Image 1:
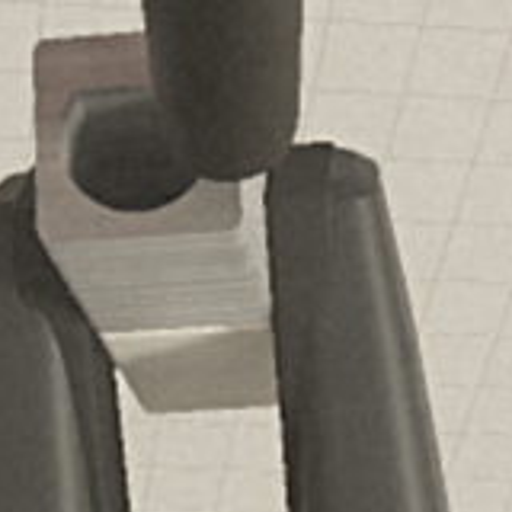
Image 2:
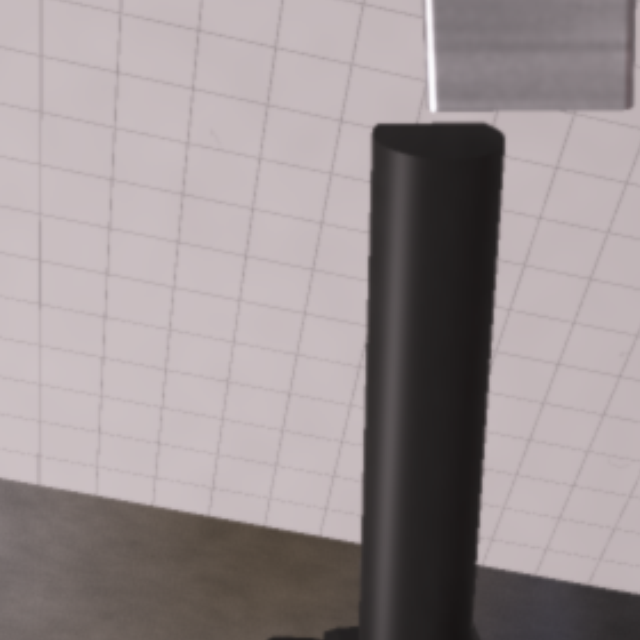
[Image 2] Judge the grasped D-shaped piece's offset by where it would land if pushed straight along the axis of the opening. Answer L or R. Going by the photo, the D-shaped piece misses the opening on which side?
L
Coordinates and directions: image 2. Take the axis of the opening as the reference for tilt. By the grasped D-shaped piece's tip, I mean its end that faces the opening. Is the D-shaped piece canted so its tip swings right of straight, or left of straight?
Right
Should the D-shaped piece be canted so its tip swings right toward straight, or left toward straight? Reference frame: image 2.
Left
